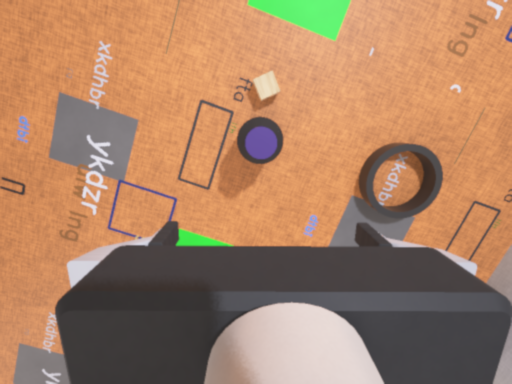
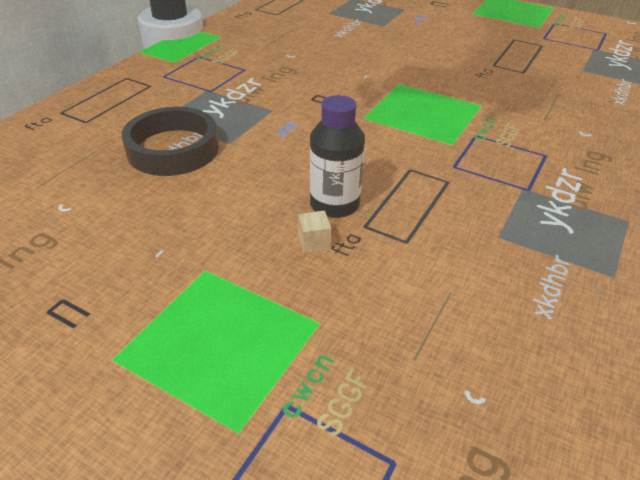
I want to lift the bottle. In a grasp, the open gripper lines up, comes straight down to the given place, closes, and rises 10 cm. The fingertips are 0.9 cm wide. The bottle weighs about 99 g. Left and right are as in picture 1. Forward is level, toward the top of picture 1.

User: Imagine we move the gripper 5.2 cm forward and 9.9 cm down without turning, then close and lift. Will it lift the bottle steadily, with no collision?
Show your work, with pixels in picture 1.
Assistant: Open fingertips: (204, 134) and (320, 136)
Their height above the table: 8.7 cm
Way in: clear.
The fingers overlap it by 1.3 cm from their tips.
Width at the pads: 2.7 cm
Once gripped, the pads press on it head-on.
Weight: about 99 g
Center of mass: (259, 139), 0.6 cm horizontally from the middle of where it's gripped
The pads can hold that.
Answer: Yes.
